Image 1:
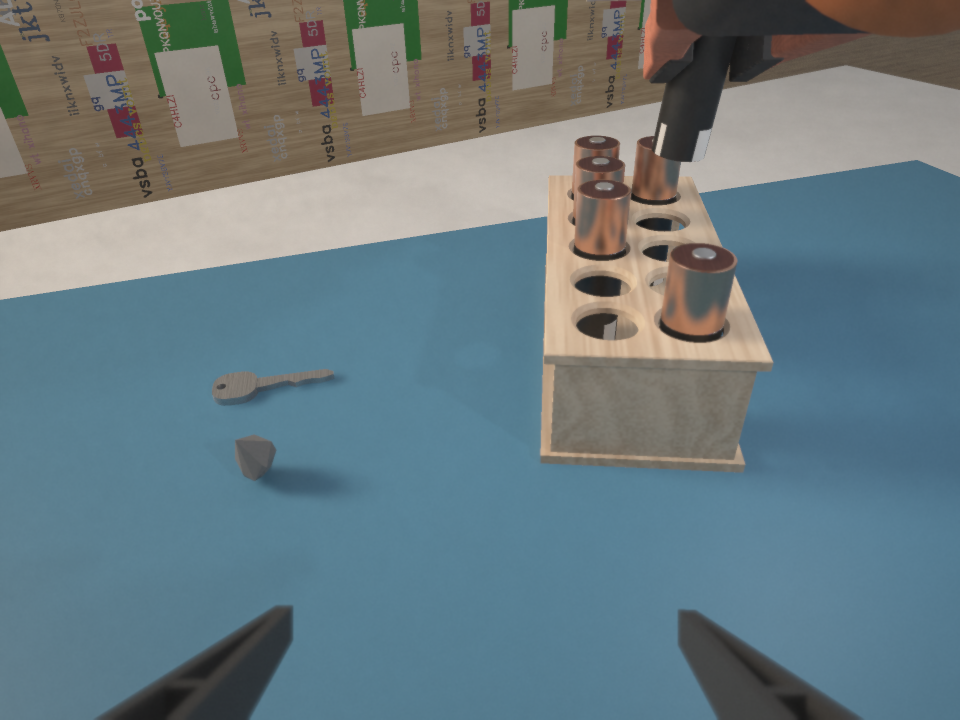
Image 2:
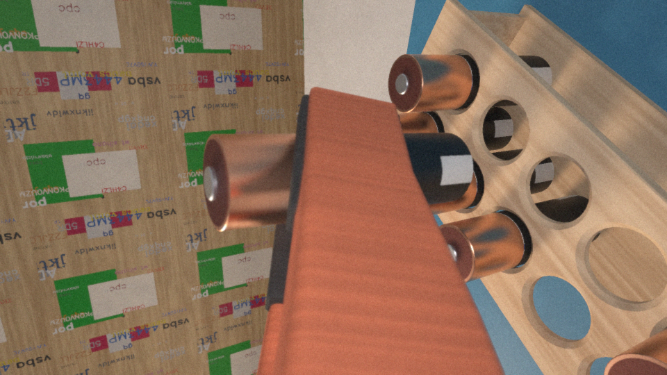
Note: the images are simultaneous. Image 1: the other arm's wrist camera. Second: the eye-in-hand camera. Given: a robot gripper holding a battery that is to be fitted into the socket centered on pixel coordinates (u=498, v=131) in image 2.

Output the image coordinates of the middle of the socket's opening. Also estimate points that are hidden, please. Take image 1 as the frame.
(660, 219)
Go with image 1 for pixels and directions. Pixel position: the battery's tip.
(677, 153)
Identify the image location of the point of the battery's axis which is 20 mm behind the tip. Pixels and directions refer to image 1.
(690, 102)
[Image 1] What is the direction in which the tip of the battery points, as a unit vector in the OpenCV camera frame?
[-0.07, 0.81, 0.59]
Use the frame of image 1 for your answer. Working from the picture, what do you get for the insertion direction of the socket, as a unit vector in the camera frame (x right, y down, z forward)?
[0.02, 0.82, 0.58]
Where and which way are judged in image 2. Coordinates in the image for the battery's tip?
(446, 167)
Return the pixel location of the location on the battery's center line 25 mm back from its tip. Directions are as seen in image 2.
(380, 171)
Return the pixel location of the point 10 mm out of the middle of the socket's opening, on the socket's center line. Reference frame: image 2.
(478, 133)
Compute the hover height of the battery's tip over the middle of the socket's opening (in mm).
34 mm
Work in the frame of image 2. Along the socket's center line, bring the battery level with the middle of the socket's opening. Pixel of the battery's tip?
(523, 156)
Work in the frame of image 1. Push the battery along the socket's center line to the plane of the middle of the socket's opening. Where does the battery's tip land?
(666, 232)
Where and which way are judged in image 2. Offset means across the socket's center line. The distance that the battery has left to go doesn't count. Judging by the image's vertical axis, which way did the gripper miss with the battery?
Down
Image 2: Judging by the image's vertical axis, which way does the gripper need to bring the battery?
Up
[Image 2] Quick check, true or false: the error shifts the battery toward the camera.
True
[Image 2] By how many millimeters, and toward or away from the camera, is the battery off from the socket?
9 mm toward the camera.
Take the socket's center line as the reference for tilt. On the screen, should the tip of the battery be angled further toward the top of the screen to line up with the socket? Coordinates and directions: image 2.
Yes
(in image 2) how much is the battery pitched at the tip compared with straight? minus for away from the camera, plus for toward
-4°
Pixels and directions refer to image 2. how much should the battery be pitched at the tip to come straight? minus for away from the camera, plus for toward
+4°
